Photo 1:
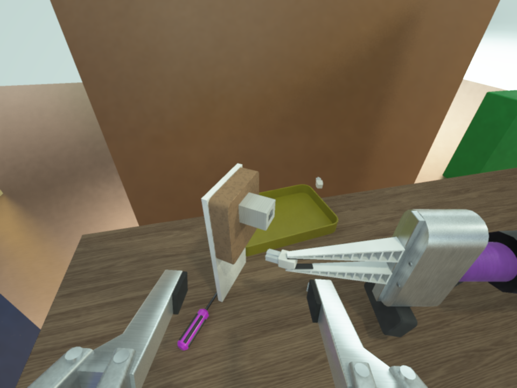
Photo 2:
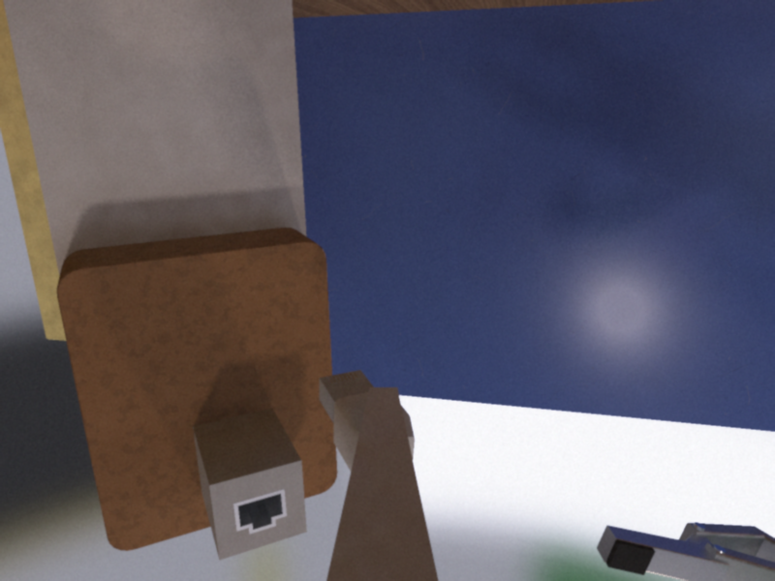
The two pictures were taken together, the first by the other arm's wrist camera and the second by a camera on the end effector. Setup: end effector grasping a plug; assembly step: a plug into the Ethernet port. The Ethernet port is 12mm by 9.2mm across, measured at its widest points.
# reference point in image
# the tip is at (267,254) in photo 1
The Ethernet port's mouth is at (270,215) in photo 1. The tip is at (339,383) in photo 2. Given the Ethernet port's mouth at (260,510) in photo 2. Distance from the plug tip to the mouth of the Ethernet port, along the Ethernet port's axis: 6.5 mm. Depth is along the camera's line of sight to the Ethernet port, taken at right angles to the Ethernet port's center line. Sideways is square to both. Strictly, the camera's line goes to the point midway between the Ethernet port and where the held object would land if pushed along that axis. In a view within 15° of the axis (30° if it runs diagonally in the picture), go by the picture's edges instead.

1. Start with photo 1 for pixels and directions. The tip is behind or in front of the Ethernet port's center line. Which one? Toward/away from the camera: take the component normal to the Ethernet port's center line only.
Behind

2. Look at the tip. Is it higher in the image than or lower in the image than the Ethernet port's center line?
Lower

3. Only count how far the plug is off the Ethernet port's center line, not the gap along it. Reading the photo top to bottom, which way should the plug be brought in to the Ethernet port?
Toward the top

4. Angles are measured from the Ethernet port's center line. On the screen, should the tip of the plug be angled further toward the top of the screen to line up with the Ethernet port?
Yes

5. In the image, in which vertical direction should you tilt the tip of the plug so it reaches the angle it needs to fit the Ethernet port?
Up
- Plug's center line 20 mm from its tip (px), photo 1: (284,259)
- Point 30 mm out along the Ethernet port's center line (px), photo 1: (297,223)
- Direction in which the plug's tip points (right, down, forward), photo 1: [-0.91, -0.16, 0.38]
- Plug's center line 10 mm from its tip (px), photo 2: (353,404)
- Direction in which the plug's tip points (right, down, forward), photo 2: [-0.42, -0.38, 0.82]
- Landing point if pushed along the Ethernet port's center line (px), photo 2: (331,374)
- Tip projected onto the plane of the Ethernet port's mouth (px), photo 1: (261,252)

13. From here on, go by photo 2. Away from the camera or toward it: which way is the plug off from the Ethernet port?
toward

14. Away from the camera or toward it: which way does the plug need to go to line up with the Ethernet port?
away

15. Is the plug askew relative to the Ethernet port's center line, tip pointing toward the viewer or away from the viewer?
Toward

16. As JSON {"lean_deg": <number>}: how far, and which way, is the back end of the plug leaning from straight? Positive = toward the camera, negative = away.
{"lean_deg": -6}
